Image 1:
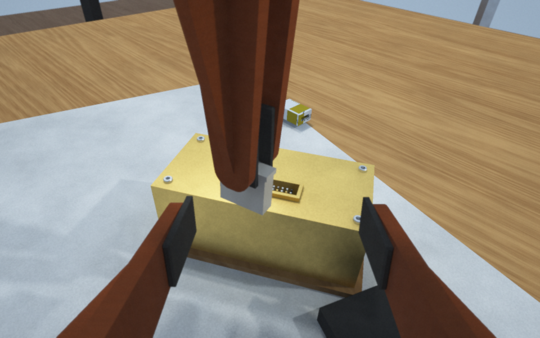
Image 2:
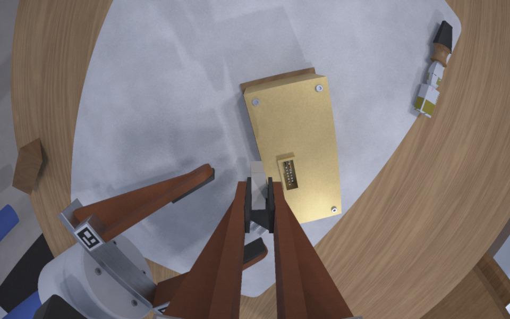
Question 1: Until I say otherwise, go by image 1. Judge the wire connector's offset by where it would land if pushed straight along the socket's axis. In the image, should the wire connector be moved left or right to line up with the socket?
Right
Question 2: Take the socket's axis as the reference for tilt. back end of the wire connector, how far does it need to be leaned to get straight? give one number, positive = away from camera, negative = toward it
-4°
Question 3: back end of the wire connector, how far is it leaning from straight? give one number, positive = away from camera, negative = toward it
+4°
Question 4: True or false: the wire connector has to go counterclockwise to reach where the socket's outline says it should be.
True.
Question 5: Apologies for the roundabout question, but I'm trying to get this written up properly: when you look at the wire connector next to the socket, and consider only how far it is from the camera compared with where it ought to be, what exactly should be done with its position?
Move it farther from the camera
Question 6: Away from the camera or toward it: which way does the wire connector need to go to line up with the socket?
away
